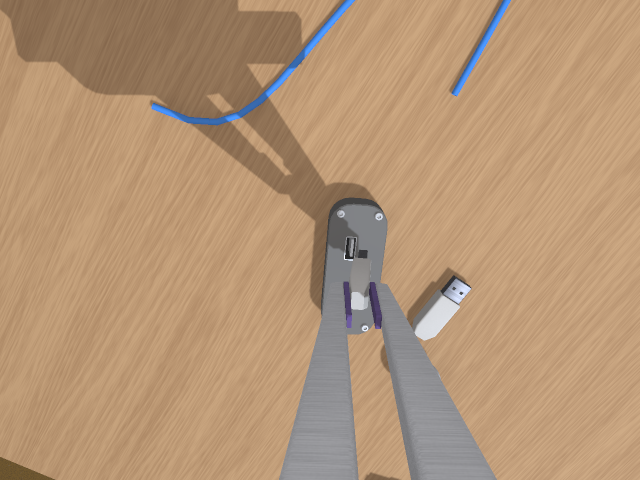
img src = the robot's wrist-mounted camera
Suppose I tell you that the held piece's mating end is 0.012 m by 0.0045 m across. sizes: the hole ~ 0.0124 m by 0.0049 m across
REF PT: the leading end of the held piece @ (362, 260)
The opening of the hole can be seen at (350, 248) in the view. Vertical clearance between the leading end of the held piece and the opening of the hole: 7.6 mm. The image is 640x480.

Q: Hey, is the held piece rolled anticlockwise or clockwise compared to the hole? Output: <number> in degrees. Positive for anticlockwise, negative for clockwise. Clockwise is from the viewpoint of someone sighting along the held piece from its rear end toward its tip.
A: +3
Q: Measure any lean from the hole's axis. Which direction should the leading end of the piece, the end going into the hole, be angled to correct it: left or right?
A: left
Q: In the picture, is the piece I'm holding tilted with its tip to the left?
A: No
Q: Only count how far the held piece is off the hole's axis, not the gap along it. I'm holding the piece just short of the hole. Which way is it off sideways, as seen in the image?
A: Right.
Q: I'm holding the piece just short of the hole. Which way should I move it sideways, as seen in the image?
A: Left.
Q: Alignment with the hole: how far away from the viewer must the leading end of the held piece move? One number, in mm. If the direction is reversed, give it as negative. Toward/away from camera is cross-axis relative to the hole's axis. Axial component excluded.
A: -5.1
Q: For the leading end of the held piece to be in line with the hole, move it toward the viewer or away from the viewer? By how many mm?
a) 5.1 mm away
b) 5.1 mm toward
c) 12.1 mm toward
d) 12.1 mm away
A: b
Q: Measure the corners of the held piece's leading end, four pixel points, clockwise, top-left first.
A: (359, 249), (367, 250), (366, 271), (357, 270)
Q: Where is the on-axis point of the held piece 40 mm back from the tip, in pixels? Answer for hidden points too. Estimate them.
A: (357, 299)
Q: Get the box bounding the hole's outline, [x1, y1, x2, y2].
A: [344, 237, 356, 259]
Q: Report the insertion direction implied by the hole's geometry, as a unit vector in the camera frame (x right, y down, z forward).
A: [-0.01, -0.32, 0.95]
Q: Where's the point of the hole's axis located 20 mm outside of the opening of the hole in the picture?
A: (353, 262)
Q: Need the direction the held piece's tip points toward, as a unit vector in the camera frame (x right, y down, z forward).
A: [0.14, -0.38, 0.91]
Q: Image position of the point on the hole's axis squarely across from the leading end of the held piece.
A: (351, 253)
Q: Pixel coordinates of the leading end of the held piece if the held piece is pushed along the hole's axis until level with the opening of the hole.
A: (361, 255)
